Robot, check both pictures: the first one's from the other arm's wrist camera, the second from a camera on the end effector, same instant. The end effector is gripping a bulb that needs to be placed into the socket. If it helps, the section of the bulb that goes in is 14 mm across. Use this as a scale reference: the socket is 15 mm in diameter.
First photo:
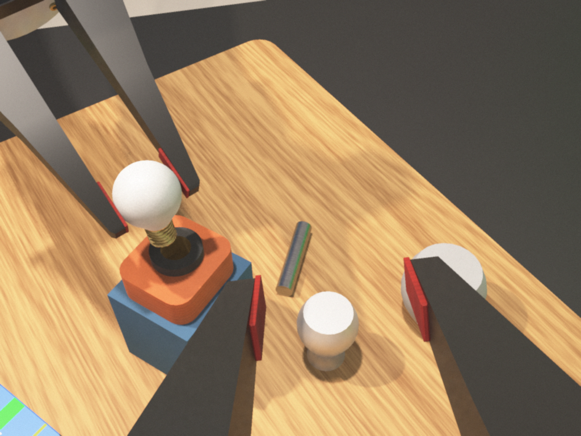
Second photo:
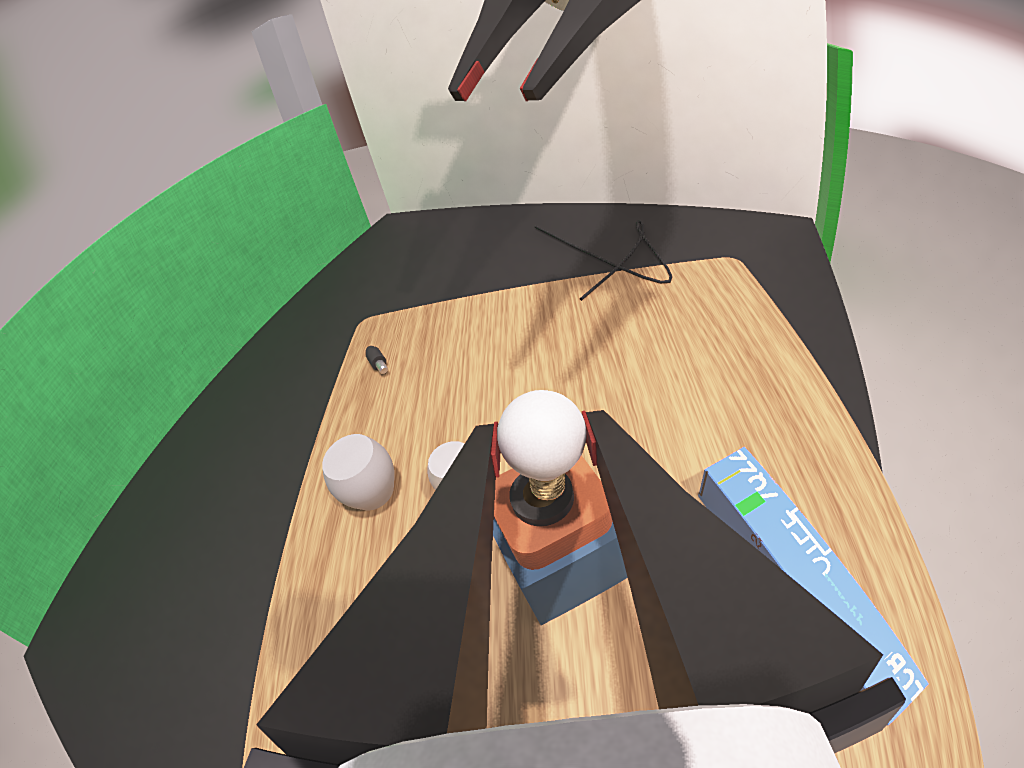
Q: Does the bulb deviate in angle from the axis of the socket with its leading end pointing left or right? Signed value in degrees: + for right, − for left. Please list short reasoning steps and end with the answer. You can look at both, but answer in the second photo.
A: Leading end at (547, 486)
30 mm back along its center line: (542, 438)
If it were straight, that would be at (535, 439)
The difference has a component of 6.4 px right
At about 2.93 px/mm, that's 6.4 / 2.93 = 2.2 mm
Its upper end leans asin(2.2 / 30) = 4° that way, so its leading end points left
=> -4

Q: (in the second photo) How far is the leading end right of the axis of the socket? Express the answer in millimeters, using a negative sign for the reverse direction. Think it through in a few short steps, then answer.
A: Leading end at (547, 486), socket at (540, 491)
Gap along the axis ≈ 8.3 mm
Pushed straight in, it lands at (550, 497)
Its miss has a component of 8.3 px right
Scale that way ≈ 2.45 px/mm
Offset = 8.3 / 2.45 = 3.4 mm
=> 3.4

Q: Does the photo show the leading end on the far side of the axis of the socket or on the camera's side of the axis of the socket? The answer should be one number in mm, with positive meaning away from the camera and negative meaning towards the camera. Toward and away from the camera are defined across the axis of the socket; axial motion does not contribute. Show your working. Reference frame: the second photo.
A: The second photo: leading end at (547, 486), socket at (540, 491)
The first photo: leading end at (162, 236), socket at (175, 247)
Let g be the gap along the axis, d the offset away from the second photo's camera, and s the offset to the right in the second photo
s ≈ 3.4 mm
In the second photo it looks 1.3 mm out along the axis: 0.55 g + 0.84 d - 0.01 s = 1.3
In the first photo it looks 6.7 mm out along the axis: 0.62 g - 0.69 d - 0.36 s = 6.7
Solving: g = 8.4 mm, d = -3.9 mm
=> -3.9
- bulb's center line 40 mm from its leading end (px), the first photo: (142, 182)
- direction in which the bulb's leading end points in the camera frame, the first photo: [0.07, 0.61, 0.79]
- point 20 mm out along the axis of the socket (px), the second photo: (532, 463)
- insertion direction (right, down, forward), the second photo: [0.20, 0.71, 0.68]
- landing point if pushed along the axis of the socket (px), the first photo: (165, 247)

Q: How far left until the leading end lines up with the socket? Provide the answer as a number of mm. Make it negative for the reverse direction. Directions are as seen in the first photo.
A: -4.7

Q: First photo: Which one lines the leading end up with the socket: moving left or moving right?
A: right
